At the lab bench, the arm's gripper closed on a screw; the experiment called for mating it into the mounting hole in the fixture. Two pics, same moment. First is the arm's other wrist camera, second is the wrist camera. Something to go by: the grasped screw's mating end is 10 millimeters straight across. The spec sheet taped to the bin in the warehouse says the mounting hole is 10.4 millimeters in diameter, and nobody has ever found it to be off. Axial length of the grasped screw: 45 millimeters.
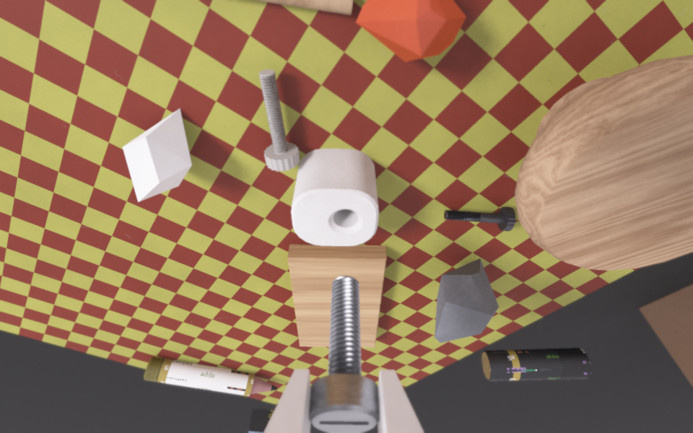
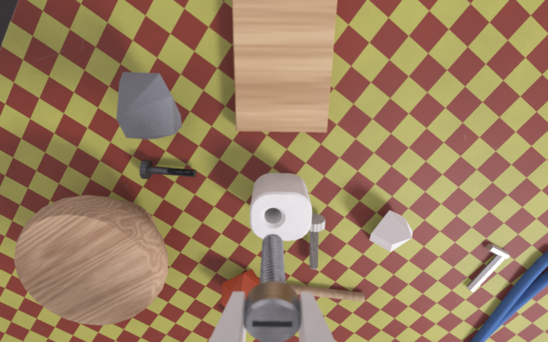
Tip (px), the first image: [345, 283]
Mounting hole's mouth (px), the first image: [345, 221]
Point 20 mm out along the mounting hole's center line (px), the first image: [345, 259]
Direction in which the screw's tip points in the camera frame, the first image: [0.01, -0.66, 0.75]
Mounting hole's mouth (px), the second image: [273, 217]
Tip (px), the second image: [272, 242]
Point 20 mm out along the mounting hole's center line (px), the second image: [272, 237]
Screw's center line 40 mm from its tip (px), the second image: [272, 310]
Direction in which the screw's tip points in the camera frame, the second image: [0.00, -0.34, 0.94]
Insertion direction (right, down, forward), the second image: [0.00, -0.34, 0.94]
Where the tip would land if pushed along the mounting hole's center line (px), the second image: [272, 212]
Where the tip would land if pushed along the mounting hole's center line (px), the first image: [346, 227]

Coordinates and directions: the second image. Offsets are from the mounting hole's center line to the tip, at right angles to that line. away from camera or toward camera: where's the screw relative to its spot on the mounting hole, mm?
toward camera, 3.2 mm
